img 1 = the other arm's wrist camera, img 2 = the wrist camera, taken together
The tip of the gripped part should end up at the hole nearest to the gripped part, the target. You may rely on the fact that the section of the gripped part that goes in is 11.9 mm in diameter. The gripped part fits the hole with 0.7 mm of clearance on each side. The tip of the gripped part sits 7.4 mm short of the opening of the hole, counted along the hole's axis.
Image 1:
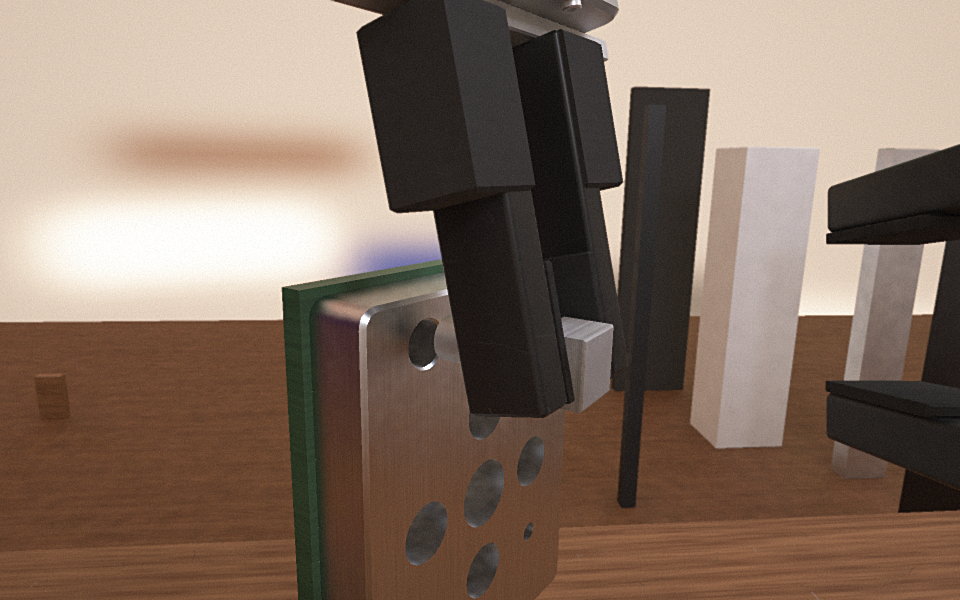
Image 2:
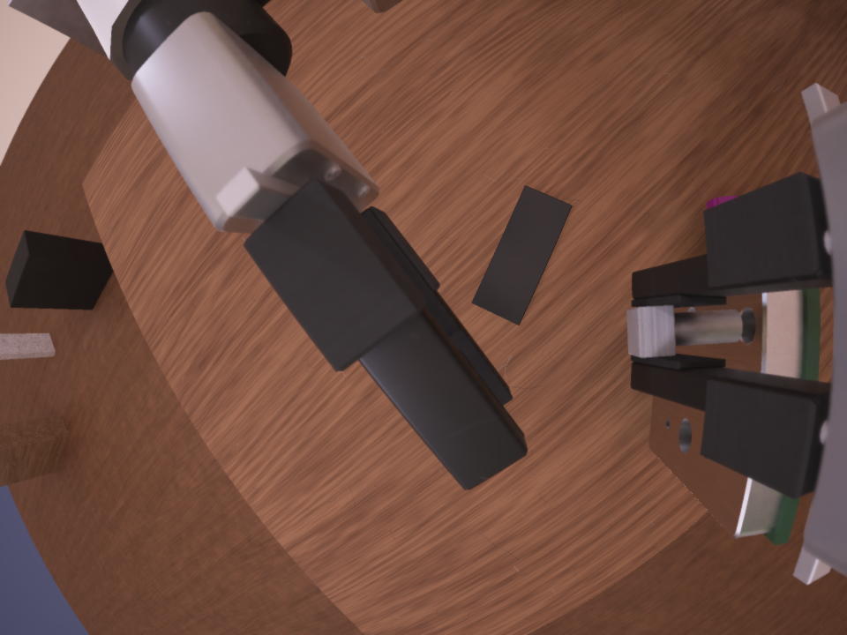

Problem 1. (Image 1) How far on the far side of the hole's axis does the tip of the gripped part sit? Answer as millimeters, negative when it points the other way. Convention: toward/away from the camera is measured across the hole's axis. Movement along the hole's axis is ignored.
-1.2
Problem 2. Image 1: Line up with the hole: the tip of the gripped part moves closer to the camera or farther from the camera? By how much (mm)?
farther, 1.2 mm
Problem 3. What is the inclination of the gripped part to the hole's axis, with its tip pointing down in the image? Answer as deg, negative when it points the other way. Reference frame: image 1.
+1
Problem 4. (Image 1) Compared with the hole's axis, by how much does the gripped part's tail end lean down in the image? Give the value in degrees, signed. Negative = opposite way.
-1
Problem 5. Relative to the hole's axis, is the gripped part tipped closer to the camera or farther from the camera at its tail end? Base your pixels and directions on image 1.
farther
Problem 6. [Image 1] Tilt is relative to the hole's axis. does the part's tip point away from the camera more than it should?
no
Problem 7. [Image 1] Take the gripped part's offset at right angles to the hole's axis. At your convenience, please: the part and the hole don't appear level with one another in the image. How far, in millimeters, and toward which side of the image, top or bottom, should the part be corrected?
Toward the bottom, 3.0 mm
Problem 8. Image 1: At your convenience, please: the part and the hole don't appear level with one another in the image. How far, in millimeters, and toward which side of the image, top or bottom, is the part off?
Toward the top, 3.0 mm
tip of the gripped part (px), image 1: (447, 337)
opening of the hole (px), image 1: (426, 344)
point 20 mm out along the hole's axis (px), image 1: (486, 358)
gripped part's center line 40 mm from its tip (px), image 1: (588, 365)
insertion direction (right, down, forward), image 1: [-0.80, -0.14, 0.58]
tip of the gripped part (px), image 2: (735, 325)
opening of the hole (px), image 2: (746, 325)
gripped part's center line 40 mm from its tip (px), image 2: (639, 331)
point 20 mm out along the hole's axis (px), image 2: (703, 325)
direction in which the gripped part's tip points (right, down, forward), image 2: [0.97, -0.05, -0.24]
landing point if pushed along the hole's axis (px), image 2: (750, 325)
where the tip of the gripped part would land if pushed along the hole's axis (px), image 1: (426, 332)
